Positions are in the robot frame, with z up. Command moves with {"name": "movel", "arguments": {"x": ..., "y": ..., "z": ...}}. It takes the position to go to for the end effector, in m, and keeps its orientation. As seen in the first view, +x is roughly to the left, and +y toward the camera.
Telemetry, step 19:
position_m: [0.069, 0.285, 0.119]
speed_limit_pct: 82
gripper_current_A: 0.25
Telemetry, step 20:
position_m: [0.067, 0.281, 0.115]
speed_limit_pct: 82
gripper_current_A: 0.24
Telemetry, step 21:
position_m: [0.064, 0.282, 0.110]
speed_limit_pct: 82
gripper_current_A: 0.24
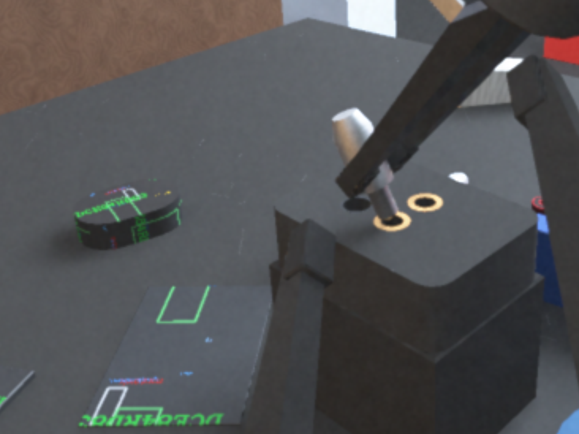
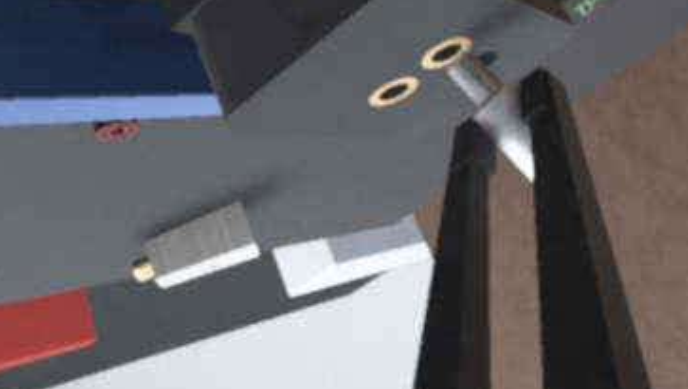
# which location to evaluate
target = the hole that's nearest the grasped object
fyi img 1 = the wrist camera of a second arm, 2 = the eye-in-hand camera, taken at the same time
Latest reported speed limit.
82%
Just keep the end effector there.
{"name": "movel", "arguments": {"x": 0.064, "y": 0.282, "z": 0.110}}
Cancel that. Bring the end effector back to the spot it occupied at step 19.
{"name": "movel", "arguments": {"x": 0.069, "y": 0.285, "z": 0.119}}
